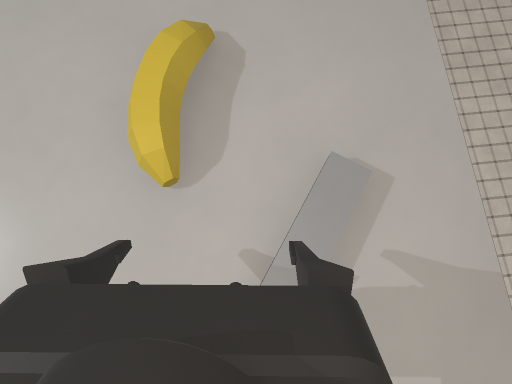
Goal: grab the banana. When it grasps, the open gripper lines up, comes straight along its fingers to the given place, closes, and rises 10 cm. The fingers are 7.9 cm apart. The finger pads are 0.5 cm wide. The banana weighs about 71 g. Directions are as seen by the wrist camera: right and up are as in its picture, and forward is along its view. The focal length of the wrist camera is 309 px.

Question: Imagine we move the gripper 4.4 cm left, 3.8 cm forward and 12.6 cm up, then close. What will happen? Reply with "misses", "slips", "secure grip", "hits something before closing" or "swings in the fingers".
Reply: misses
